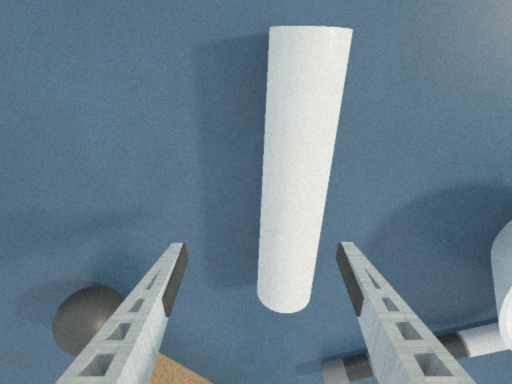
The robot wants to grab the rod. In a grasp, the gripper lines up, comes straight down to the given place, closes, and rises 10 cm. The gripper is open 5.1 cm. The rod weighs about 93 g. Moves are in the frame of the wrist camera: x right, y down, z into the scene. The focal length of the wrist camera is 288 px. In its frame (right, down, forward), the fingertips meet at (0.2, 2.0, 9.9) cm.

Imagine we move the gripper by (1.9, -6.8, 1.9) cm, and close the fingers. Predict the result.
It's held firmly, and lifts cleanly.
